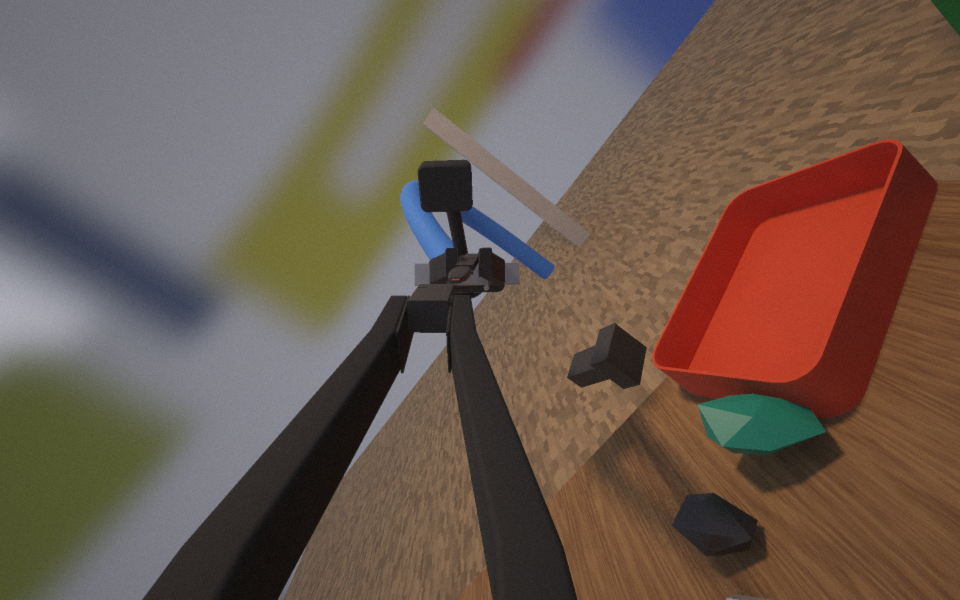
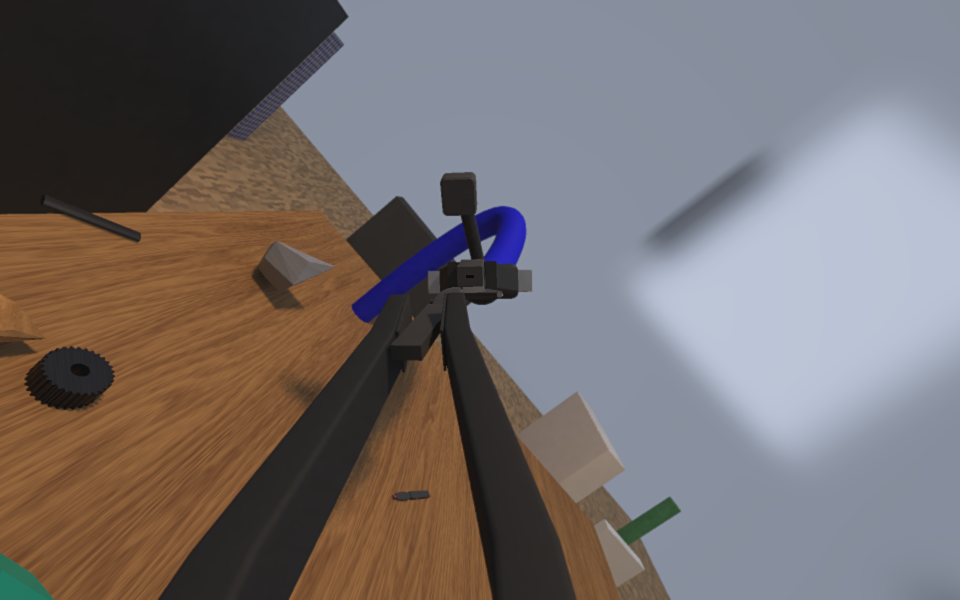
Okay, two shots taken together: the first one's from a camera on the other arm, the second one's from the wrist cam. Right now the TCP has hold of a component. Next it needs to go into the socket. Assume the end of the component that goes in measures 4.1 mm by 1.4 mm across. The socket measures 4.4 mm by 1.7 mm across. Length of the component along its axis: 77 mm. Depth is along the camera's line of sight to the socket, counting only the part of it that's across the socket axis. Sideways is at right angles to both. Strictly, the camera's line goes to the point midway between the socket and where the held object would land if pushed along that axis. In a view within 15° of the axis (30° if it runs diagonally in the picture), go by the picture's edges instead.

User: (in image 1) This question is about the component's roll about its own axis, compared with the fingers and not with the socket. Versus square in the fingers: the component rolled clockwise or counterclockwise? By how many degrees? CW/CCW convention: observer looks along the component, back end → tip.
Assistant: Counterclockwise, 0.1°
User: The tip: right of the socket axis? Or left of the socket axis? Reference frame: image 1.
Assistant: Right
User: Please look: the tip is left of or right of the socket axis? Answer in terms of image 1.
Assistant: Right
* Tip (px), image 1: (453, 282)
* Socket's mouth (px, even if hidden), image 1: (437, 298)
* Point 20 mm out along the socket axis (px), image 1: (442, 286)
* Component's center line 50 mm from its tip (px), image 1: (467, 264)
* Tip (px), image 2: (456, 288)
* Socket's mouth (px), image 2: (469, 276)
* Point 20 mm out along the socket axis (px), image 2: (466, 284)
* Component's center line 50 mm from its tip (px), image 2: (430, 322)
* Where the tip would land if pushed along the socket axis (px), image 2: (461, 276)
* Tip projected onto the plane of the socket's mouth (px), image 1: (448, 298)
